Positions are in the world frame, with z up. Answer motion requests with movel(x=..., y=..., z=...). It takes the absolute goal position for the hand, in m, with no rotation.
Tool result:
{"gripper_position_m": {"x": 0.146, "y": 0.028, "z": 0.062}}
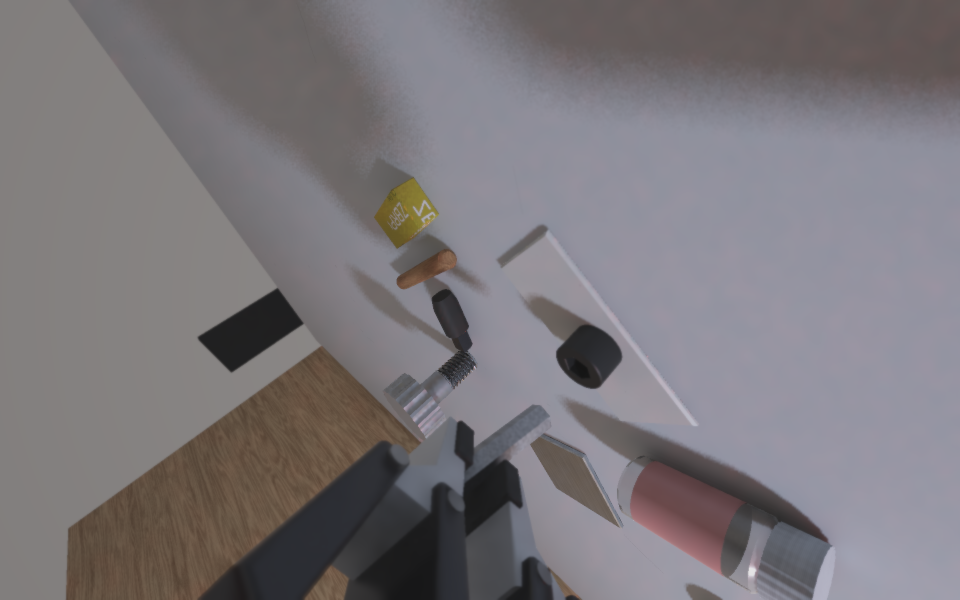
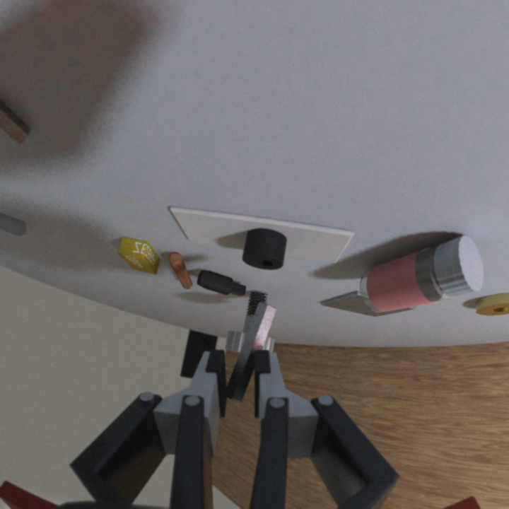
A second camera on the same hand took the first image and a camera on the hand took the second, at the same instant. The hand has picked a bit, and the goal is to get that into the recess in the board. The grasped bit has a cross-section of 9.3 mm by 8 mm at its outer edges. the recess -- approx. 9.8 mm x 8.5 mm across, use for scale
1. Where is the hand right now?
{"x": 0.146, "y": 0.028, "z": 0.062}
